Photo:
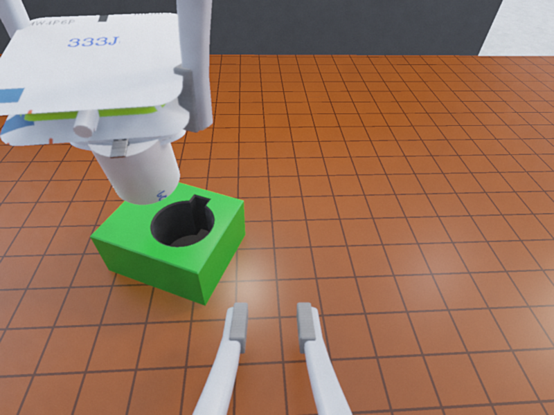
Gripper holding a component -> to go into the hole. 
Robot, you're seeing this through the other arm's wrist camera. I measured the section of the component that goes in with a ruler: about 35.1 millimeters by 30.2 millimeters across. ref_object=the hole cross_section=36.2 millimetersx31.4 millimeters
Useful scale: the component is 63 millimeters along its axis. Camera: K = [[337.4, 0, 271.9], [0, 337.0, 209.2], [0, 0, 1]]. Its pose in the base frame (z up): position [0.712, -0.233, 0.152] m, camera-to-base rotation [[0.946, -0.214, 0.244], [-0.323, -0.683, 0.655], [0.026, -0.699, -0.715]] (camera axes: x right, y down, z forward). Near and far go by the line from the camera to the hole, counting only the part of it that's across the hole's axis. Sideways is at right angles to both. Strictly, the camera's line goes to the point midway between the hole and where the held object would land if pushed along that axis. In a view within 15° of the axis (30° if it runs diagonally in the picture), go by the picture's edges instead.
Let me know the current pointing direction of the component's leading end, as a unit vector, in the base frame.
[0.06, 0.15, -0.99]
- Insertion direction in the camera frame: [-0.03, 0.70, 0.72]
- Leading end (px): (148, 180)
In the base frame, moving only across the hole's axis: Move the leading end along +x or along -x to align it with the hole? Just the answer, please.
+x
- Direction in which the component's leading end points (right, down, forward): [-0.02, 0.57, 0.82]
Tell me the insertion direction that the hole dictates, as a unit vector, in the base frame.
[0.00, 0.00, -1.00]
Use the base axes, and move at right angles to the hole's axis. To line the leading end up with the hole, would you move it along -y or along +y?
-y
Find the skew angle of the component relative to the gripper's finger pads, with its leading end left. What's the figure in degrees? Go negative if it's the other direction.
3.7
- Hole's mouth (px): (182, 222)
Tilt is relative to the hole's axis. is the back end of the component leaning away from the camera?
no
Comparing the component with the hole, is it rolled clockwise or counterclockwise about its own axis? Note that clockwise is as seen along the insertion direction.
Counterclockwise
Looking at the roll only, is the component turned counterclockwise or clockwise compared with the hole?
Counterclockwise
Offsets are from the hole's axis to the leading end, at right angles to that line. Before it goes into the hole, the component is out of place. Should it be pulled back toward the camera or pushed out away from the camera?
Pulled back
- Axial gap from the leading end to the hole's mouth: 25 mm
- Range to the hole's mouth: 18.4 cm
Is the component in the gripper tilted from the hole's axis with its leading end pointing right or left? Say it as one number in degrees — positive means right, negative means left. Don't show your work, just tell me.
4.0
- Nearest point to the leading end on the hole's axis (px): (174, 186)
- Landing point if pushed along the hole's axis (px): (159, 216)
